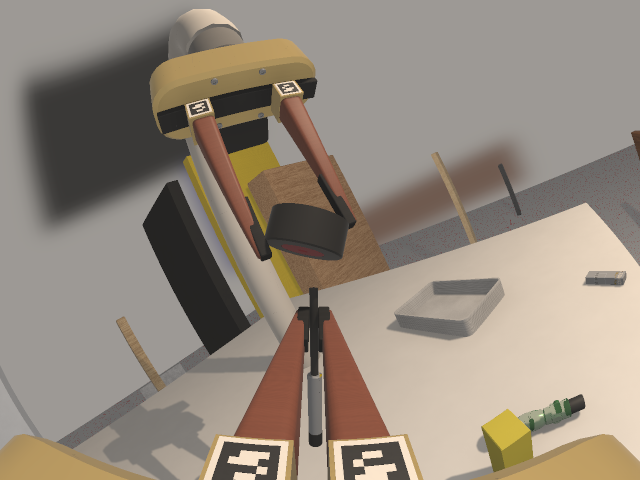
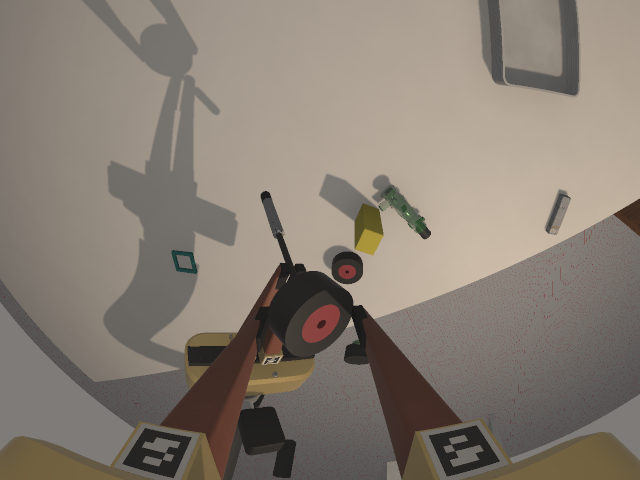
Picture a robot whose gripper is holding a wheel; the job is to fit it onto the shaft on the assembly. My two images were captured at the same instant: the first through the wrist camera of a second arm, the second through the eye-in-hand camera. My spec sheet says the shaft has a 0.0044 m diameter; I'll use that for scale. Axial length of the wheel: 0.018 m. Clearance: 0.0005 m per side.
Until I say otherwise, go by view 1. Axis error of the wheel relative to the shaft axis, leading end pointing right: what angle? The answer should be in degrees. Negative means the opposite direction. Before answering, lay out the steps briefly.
Leading end at (302, 250)
10 mm back along its center line: (306, 232)
If it were straight, that would be at (302, 231)
The difference has a component of 4.4 px right
At about 1.93 px/mm, that's 4.4 / 1.93 = 2.3 mm
Its back end leans asin(2.3 / 10) = 13° that way, so its leading end points left
Answer: -13
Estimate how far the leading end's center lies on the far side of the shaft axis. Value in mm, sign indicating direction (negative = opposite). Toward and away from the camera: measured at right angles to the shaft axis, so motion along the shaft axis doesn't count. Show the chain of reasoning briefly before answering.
View 1: leading end at (302, 250), shaft at (313, 288)
View 2: leading end at (301, 304), shaft at (297, 287)
Let g be the gap along the axis, d the offset away from view 1's camera, and s the offset to the right in view 1
s ≈ -5.3 mm
In view 1 it looks 19.3 mm out along the axis: 0.97 g + 0.25 d = 19.3
In view 2 it looks 9.4 mm out along the axis: 0.78 g - 0.54 d + 0.31 s = 9.4
Solving: g = 18.3 mm, d = 6.0 mm
Answer: 6.0
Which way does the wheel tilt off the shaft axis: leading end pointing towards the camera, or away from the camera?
Towards
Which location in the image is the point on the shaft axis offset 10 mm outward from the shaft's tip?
(313, 268)
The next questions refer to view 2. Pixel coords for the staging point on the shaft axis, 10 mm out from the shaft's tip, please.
(302, 300)
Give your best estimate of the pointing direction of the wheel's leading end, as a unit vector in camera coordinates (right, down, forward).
[-0.58, -0.39, 0.71]
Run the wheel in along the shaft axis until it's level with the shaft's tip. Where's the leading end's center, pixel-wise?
(292, 280)
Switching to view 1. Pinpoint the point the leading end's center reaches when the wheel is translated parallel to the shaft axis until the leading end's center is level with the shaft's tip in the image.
(303, 285)
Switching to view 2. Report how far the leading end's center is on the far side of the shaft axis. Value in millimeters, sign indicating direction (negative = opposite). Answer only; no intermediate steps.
-8.0
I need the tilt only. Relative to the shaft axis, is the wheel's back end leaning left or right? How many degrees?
Right, 19°
